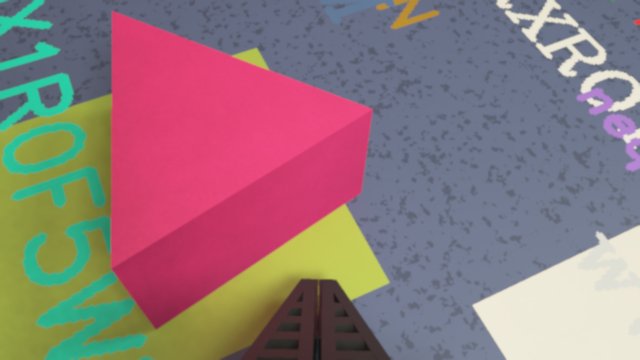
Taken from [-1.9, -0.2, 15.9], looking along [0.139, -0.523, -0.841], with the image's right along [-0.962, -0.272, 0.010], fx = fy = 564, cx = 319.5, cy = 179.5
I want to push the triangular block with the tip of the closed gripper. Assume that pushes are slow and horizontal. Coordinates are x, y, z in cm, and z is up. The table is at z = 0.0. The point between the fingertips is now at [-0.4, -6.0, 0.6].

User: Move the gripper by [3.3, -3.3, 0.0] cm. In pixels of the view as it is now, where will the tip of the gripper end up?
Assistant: [248, 176]

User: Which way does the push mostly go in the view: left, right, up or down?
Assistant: up

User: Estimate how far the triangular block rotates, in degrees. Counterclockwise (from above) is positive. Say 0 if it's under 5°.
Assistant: 20

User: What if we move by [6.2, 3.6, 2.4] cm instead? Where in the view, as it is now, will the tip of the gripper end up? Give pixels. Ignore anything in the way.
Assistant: [18, 328]

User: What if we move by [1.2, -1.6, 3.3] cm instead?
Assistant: [292, 178]
